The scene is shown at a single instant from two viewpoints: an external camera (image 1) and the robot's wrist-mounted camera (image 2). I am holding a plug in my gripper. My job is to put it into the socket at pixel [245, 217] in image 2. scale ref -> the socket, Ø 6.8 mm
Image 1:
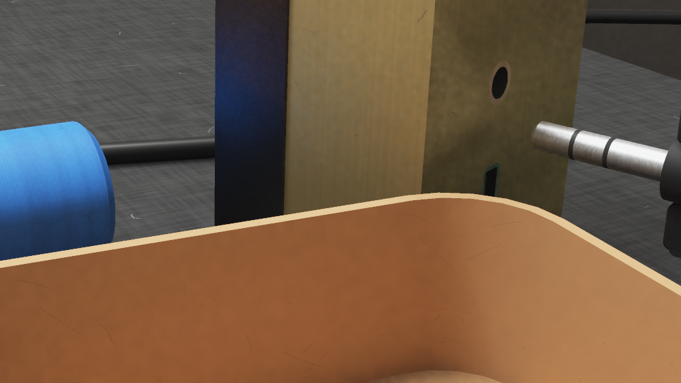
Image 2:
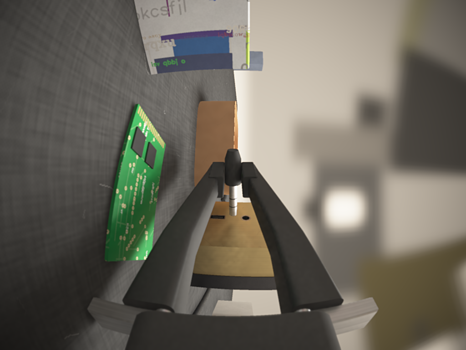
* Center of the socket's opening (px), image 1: (499, 82)
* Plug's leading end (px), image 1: (535, 134)
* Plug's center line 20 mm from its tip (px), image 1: (625, 156)
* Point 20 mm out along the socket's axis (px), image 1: (589, 102)
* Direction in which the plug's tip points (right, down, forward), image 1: [-0.81, -0.25, 0.53]
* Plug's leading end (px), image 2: (233, 214)
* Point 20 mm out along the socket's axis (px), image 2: (246, 198)
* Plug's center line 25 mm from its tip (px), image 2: (233, 188)
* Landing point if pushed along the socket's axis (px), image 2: (233, 221)
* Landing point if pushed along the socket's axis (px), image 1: (507, 127)

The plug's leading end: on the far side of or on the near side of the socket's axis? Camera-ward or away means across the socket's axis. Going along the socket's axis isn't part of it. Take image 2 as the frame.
Near side

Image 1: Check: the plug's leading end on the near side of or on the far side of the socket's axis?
Far side

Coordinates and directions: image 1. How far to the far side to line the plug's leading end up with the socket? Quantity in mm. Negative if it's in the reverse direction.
-8.9
